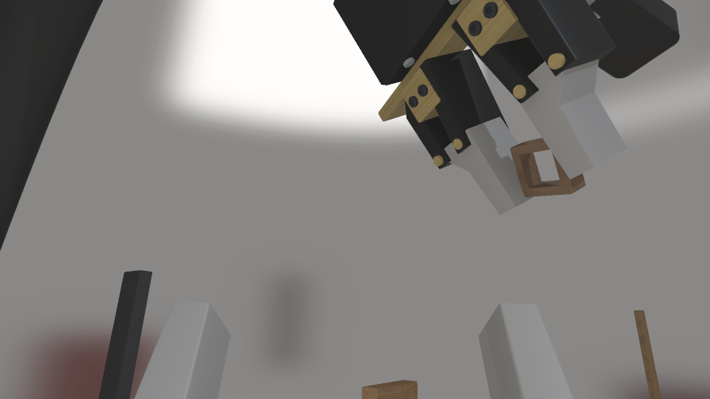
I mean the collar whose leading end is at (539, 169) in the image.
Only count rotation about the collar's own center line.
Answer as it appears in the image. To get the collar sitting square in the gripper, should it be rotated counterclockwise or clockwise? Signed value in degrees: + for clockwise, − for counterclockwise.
-19.7
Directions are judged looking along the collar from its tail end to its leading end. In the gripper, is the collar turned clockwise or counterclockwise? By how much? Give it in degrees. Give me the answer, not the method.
Counterclockwise, 19.7 degrees
